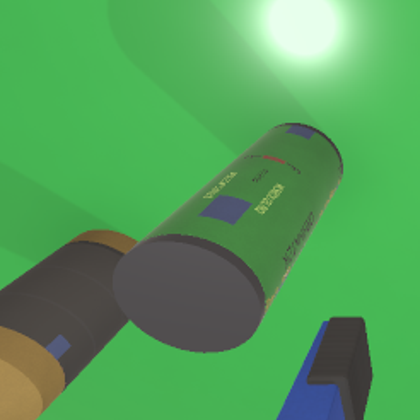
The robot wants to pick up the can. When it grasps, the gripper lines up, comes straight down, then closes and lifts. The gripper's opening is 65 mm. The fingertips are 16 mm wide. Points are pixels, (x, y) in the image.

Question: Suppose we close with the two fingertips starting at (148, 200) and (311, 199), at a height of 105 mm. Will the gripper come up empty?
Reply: Yes
